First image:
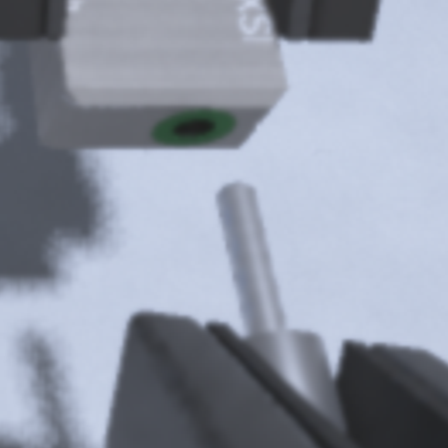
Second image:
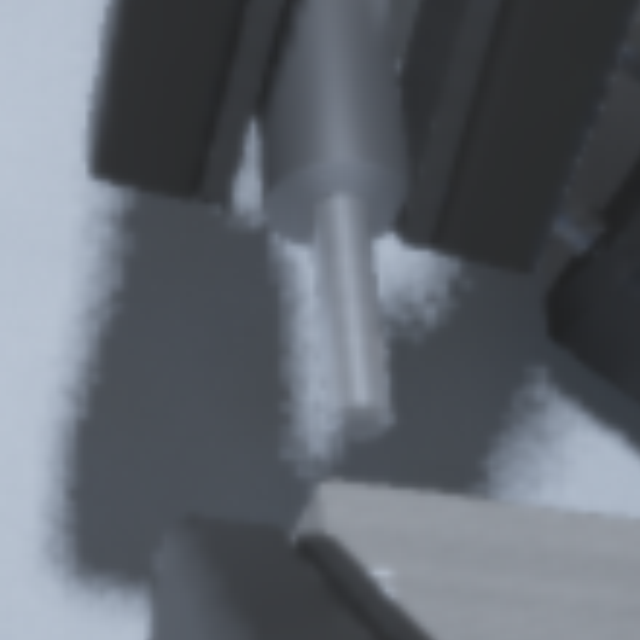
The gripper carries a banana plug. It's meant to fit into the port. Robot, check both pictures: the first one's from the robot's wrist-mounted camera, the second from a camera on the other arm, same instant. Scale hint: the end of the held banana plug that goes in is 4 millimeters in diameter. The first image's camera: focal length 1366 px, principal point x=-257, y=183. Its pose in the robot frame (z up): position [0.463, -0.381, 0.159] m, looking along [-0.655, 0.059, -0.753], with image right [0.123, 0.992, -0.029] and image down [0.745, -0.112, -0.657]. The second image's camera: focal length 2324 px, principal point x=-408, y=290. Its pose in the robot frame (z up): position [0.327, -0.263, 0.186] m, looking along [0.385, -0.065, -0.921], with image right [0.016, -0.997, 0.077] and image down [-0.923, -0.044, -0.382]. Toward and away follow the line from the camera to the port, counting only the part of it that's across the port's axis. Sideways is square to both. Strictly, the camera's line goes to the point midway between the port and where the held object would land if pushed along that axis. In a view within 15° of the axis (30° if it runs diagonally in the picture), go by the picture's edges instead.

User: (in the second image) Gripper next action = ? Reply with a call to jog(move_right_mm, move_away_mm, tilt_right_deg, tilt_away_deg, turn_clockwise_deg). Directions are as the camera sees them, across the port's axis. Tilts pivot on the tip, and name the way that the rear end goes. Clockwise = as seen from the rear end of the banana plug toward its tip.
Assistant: jog(2.5, 1.7, -1, 4, 0)
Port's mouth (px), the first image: x=193, y=128
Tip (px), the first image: x=234, y=188
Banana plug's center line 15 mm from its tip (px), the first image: x=264, y=321
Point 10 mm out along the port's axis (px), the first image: x=208, y=213
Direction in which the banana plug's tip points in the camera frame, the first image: [-0.02, -0.88, 0.48]
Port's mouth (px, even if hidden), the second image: x=416, y=538
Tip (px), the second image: x=361, y=429
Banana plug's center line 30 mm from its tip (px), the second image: x=324, y=72
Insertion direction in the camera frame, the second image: [-0.11, 0.77, -0.63]
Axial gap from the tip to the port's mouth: 7.4 mm
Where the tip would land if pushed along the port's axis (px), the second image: x=372, y=527
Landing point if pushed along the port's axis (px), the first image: x=222, y=125
